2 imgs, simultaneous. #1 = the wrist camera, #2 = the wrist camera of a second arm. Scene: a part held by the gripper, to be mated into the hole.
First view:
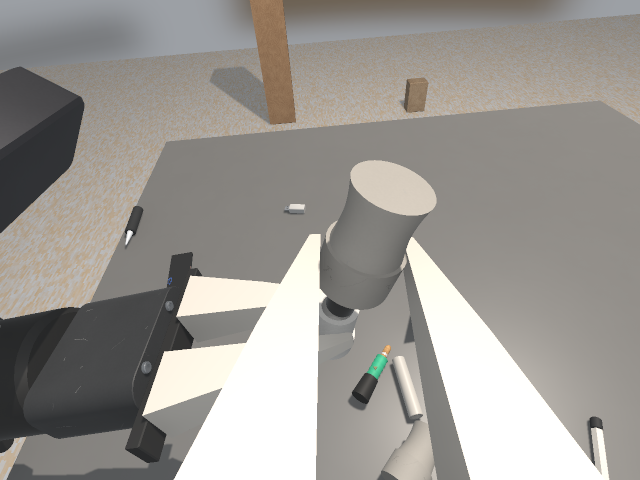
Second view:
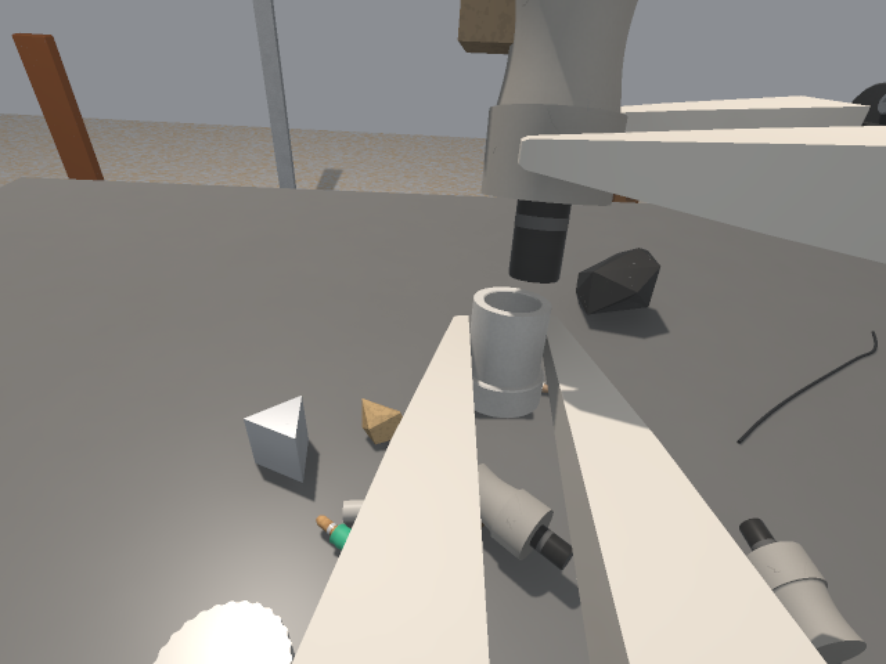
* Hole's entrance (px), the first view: (337, 306)
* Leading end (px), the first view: (339, 305)
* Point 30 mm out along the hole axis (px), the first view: (348, 259)
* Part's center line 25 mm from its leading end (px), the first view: (357, 266)
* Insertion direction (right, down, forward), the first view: [-0.10, 0.70, 0.70]
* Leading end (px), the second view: (533, 277)
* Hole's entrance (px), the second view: (512, 300)
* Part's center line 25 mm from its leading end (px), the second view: (549, 168)
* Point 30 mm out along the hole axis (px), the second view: (531, 174)
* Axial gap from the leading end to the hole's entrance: 7 mm
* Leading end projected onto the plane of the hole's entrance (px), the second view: (529, 302)
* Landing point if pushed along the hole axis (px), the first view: (337, 314)

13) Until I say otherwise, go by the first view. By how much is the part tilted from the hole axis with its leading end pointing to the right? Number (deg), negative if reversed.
-7

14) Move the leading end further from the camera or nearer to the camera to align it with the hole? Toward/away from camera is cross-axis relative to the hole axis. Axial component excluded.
Further

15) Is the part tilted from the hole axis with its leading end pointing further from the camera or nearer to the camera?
Nearer

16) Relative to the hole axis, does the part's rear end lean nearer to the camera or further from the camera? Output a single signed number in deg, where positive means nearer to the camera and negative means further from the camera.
-2

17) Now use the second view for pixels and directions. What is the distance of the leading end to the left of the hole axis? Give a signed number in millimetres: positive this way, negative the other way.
-4

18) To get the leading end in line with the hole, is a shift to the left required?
Yes

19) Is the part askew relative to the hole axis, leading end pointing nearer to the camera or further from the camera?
Nearer
